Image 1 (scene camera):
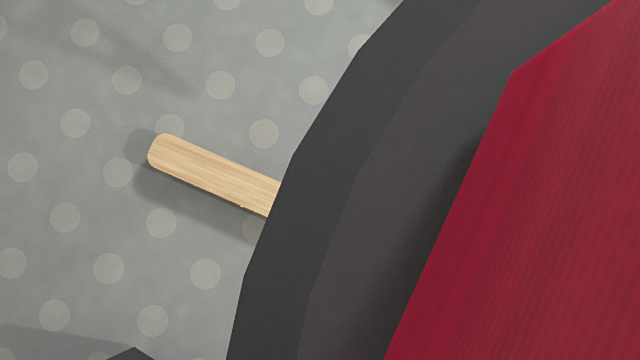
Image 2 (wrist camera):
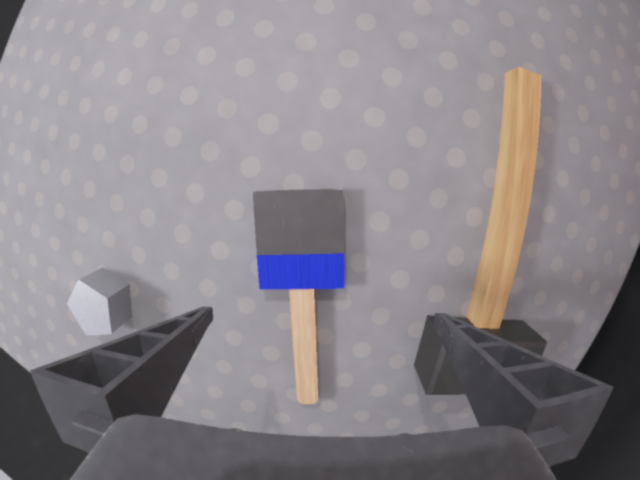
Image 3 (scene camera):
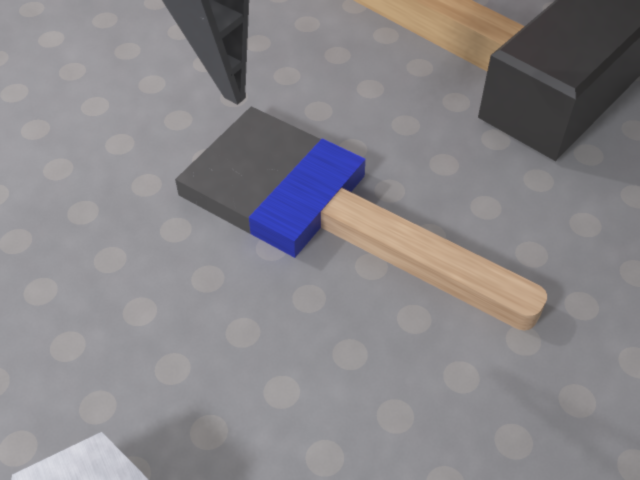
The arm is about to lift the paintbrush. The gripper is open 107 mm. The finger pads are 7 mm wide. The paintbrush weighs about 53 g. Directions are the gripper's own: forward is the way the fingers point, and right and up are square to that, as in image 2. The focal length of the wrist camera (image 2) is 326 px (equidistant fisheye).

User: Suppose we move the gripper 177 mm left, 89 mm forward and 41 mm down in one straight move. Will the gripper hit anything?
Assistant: Yes
